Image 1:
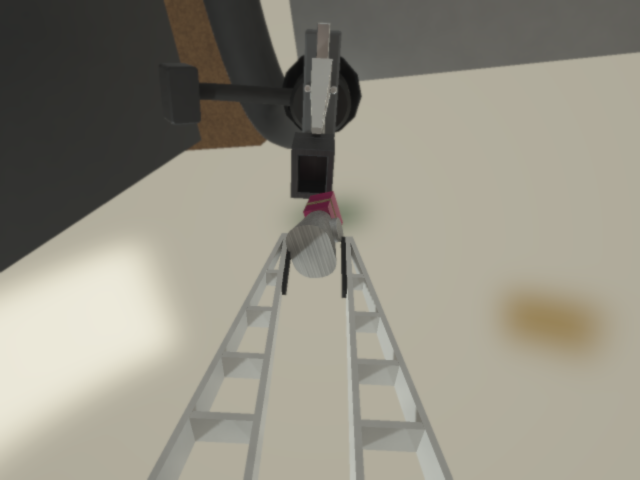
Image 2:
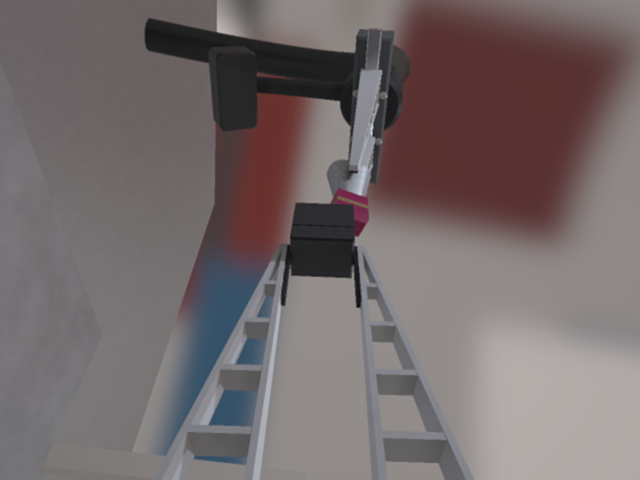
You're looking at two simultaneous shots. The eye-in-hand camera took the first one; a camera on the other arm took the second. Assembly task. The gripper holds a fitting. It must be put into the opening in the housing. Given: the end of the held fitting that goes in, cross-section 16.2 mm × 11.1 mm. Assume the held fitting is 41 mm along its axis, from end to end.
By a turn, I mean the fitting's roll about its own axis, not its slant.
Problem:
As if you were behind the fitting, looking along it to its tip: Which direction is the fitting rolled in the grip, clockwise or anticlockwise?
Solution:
anticlockwise
